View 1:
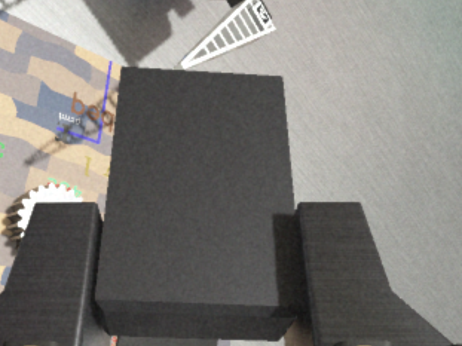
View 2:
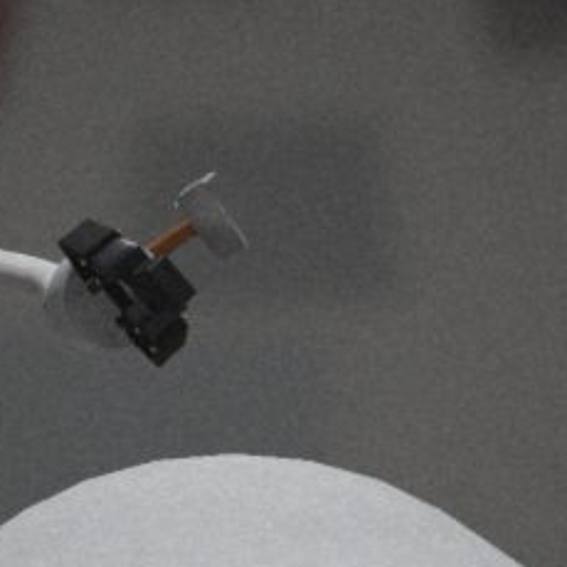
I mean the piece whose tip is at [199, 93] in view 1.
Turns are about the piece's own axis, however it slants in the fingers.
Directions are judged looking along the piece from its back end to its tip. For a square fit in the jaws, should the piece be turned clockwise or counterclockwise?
Counterclockwise

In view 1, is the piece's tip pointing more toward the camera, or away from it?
Away

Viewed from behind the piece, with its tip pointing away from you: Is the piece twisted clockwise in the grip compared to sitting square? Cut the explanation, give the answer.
Yes
